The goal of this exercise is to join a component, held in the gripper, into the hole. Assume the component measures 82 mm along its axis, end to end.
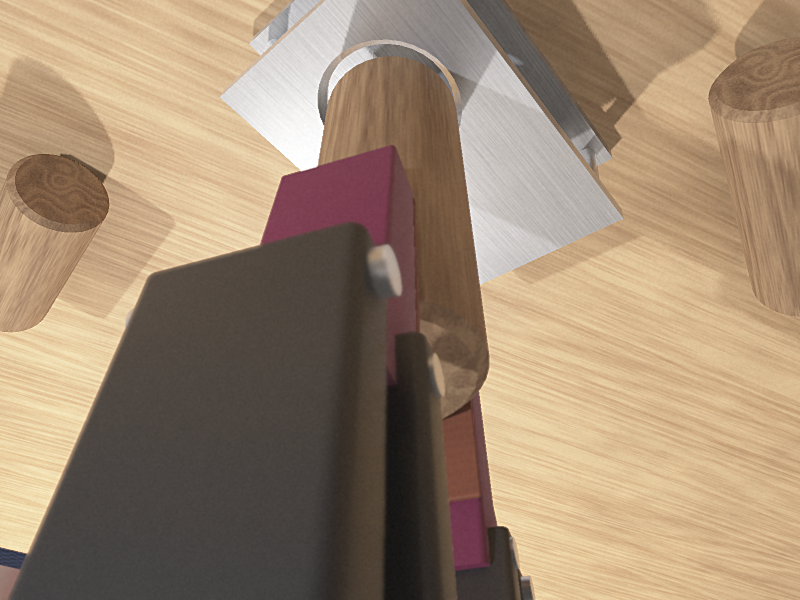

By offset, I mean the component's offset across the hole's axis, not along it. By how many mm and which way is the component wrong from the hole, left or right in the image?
1 mm right
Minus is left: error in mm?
1 mm
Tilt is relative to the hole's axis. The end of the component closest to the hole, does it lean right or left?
It leans left.
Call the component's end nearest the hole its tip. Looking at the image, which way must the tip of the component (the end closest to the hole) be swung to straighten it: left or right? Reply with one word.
right
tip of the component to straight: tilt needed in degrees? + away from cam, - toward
-6.0°
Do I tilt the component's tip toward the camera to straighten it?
Yes.
